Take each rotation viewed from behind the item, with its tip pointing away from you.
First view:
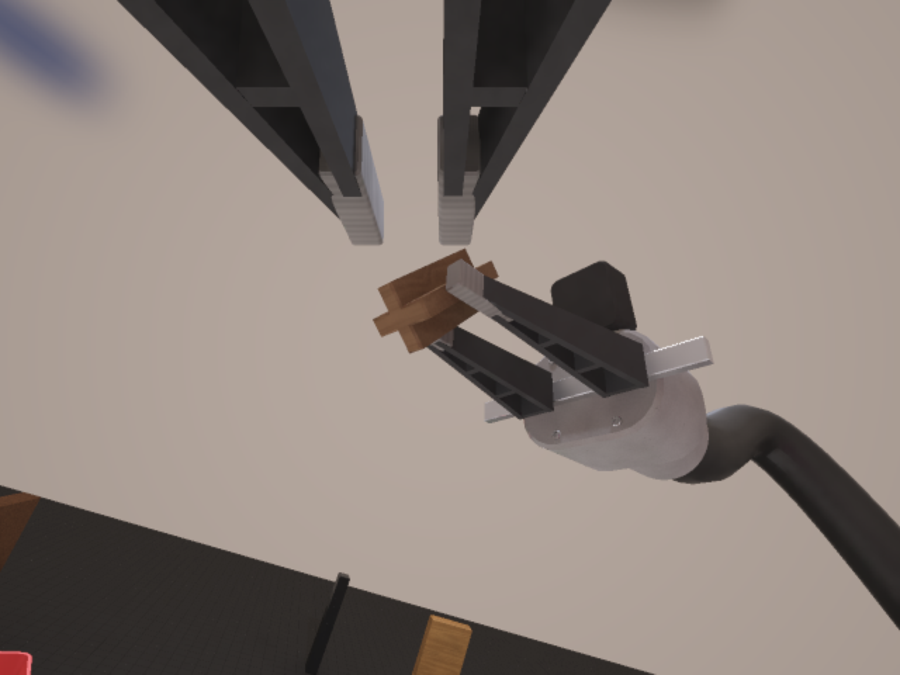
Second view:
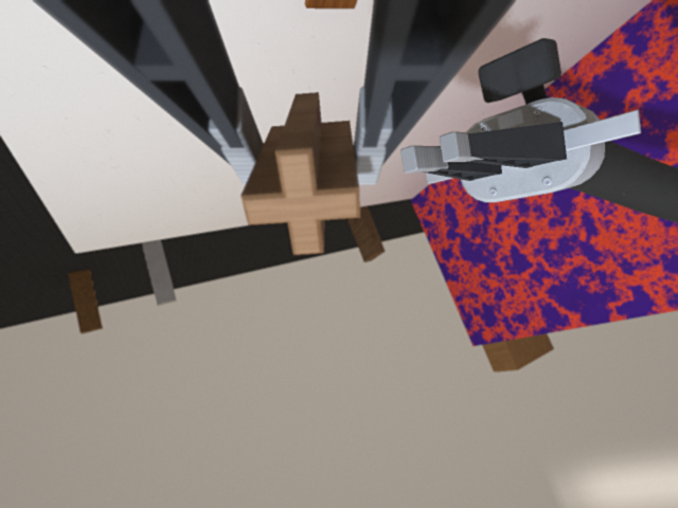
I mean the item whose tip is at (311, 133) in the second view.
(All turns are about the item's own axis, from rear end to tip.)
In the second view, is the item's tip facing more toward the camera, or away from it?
Away
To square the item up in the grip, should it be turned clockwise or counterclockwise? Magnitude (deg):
4.2° clockwise
